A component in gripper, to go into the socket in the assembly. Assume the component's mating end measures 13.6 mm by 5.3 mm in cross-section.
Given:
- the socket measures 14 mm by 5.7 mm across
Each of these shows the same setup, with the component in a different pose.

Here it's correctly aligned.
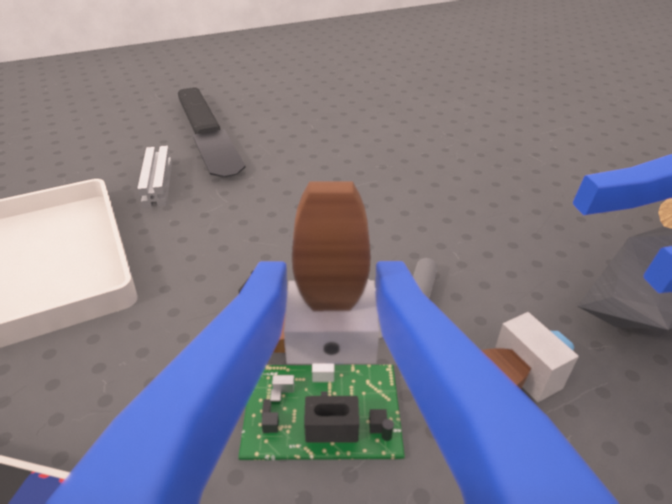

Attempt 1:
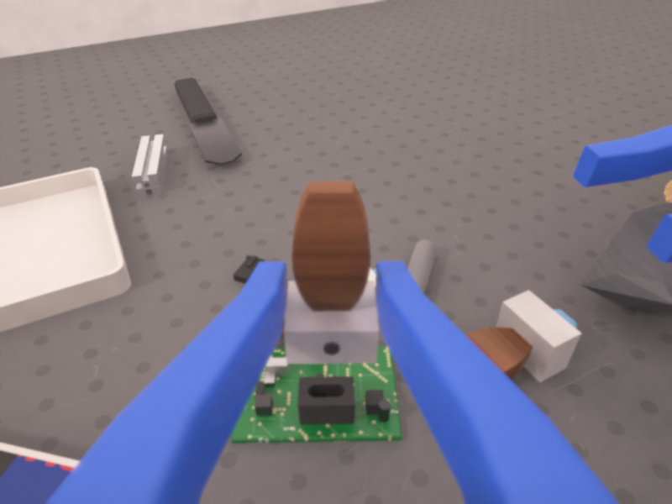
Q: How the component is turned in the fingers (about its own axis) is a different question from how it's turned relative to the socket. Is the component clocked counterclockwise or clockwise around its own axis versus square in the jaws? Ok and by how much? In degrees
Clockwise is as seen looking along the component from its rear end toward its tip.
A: 0 deg
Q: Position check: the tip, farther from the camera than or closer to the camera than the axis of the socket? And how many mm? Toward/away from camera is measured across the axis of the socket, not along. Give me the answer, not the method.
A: 1.6 mm closer
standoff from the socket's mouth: 20.6 mm
